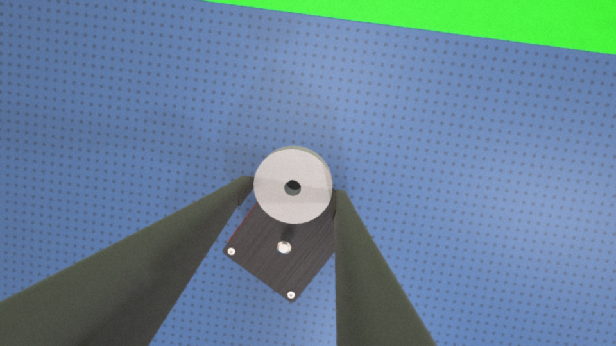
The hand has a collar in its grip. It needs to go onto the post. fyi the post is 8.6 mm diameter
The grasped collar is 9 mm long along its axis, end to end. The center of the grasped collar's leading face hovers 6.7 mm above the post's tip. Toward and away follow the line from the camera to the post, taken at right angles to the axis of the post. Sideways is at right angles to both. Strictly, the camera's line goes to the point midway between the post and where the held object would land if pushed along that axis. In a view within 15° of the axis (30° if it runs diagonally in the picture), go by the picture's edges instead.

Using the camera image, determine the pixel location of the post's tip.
(283, 248)

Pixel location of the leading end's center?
(294, 182)

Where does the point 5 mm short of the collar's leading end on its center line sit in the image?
(293, 185)

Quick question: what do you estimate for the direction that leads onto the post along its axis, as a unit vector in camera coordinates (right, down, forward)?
[0.03, -0.10, 0.99]

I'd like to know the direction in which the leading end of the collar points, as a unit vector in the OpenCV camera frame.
[0.07, -0.30, 0.95]

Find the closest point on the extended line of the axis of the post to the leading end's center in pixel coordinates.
(282, 253)

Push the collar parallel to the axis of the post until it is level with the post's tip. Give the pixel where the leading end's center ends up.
(295, 180)

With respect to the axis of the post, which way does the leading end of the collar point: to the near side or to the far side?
near side

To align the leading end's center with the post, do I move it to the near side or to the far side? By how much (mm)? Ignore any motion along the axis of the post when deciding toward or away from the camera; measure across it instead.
far side, 41.4 mm

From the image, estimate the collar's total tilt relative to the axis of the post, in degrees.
12°
